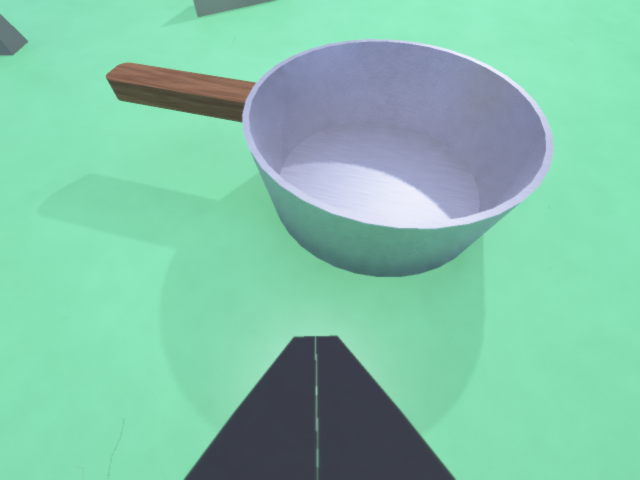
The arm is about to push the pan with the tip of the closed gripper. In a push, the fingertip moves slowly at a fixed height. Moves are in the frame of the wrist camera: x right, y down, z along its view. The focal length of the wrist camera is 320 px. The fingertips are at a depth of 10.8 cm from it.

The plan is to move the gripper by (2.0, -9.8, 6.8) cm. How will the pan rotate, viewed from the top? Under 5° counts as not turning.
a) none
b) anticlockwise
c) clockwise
c
